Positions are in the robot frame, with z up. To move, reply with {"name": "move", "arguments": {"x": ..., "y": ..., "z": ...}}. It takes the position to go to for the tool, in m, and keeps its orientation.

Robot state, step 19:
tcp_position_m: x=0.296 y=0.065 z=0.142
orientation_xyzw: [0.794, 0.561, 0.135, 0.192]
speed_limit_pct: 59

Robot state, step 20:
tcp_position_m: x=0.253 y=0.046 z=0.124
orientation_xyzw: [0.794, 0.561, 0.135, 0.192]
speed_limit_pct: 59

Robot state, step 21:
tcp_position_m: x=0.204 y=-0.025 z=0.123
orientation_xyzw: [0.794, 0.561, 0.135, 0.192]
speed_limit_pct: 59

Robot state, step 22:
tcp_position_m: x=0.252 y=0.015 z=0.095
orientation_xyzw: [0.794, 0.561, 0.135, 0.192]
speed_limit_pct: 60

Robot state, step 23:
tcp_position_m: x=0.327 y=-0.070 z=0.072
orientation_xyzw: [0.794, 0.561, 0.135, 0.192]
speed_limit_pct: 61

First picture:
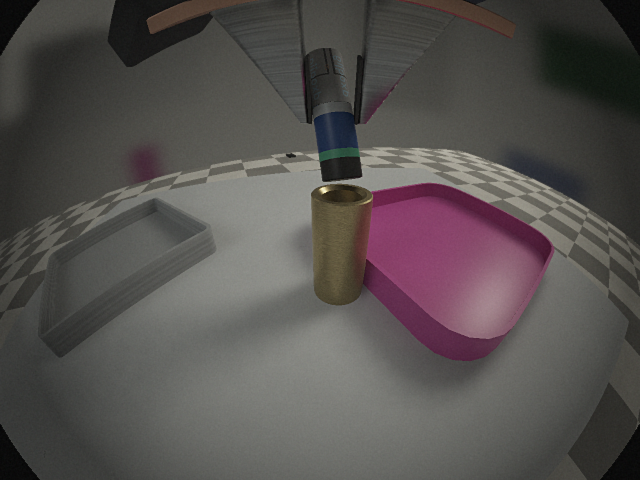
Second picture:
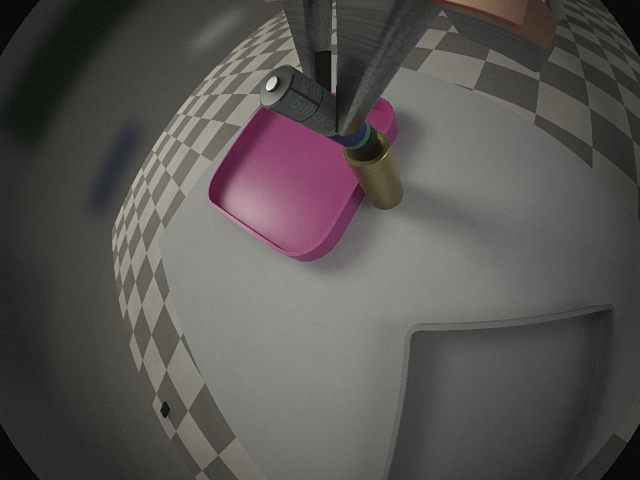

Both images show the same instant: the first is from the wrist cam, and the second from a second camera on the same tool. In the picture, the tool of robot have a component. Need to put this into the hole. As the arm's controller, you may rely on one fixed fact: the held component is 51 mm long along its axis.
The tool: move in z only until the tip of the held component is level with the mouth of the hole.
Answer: {"name": "move", "arguments": {"x": 0.327, "y": -0.070, "z": 0.067}}
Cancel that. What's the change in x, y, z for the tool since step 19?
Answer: x=0.031 y=-0.135 z=-0.070
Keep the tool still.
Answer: {"name": "move", "arguments": {"x": 0.327, "y": -0.070, "z": 0.072}}
